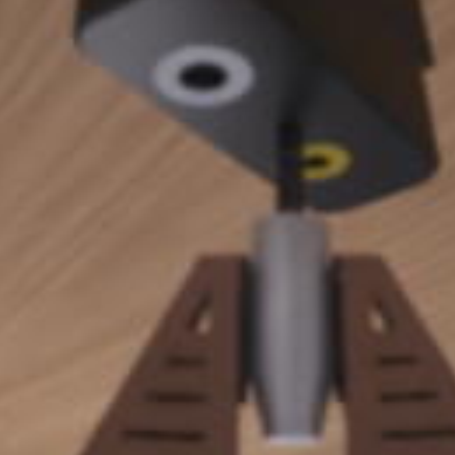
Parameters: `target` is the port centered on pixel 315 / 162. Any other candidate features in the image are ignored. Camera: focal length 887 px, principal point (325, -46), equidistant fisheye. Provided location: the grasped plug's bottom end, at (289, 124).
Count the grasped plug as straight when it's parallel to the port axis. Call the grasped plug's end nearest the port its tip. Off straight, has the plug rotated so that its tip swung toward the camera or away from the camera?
Toward the camera
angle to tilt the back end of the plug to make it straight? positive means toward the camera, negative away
+4°
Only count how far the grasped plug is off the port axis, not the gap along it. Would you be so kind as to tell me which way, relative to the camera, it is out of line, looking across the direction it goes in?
Toward the camera
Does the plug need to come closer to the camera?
No.
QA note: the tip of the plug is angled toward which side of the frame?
Right
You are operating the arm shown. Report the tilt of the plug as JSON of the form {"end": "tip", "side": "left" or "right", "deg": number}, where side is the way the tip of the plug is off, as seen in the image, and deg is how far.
{"end": "tip", "side": "right", "deg": 4}
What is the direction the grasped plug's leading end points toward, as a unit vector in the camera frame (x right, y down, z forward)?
[-0.02, -0.77, 0.64]
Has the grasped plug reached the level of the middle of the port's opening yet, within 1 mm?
yes
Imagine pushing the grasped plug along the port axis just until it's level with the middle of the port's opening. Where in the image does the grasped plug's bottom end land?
(289, 122)
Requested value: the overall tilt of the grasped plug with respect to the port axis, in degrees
6°
